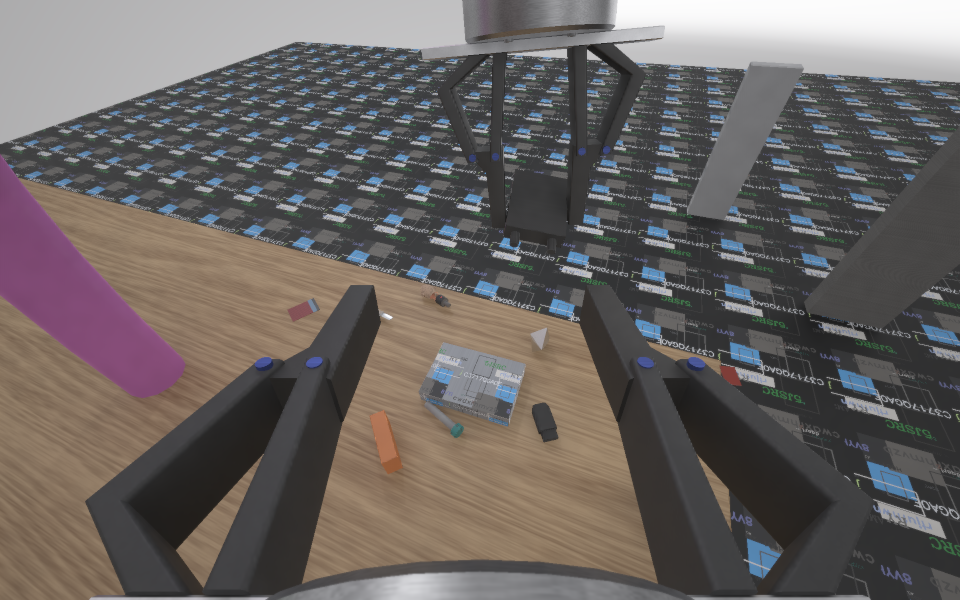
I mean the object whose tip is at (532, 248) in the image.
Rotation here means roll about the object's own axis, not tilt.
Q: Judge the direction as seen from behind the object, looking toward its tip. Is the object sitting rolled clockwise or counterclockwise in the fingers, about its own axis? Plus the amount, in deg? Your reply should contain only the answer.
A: Counterclockwise, 11°
